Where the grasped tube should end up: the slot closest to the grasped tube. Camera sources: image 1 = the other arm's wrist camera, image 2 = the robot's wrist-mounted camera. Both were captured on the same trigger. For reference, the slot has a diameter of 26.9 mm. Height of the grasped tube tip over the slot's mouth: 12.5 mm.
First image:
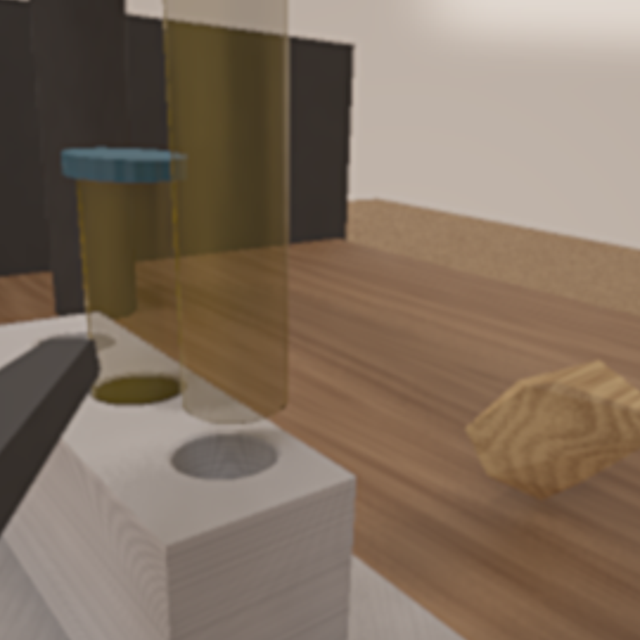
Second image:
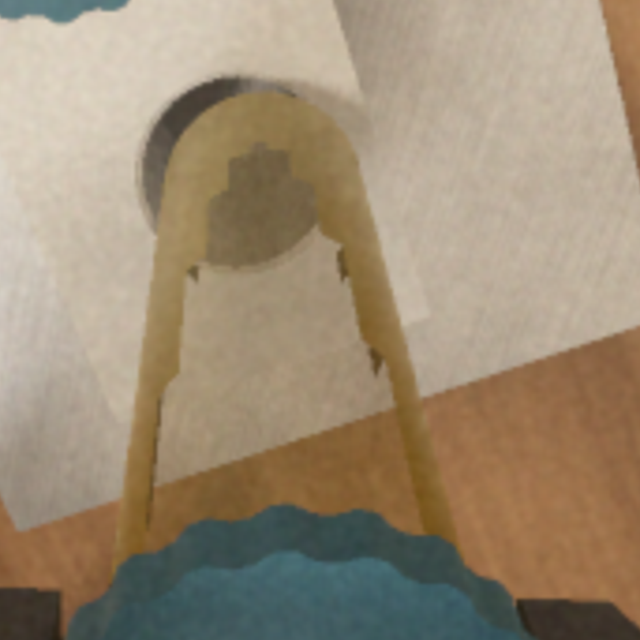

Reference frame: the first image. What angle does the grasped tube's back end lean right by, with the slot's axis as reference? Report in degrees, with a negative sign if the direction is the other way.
-1

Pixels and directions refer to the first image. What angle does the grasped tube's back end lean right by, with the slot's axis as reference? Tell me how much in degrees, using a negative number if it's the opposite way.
-1

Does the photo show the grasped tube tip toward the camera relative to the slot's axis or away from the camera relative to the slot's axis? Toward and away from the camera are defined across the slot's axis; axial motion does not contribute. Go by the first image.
away

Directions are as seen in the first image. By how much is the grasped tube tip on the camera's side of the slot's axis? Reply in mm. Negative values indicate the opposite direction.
-2.0
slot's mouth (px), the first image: (225, 452)
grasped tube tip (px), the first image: (235, 405)
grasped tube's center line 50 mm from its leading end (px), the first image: (231, 208)
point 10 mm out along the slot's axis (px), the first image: (224, 417)
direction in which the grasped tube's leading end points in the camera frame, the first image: [-0.05, 0.95, 0.32]
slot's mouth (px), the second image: (237, 176)
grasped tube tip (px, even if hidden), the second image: (262, 191)
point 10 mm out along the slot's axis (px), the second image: (238, 197)
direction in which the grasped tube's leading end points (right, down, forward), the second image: [0.03, -0.52, 0.86]
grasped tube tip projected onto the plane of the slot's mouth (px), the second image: (259, 165)
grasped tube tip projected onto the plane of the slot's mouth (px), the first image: (236, 448)

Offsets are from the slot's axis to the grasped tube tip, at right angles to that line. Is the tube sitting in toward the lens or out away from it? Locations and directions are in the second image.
in

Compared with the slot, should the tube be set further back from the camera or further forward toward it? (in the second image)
Further back
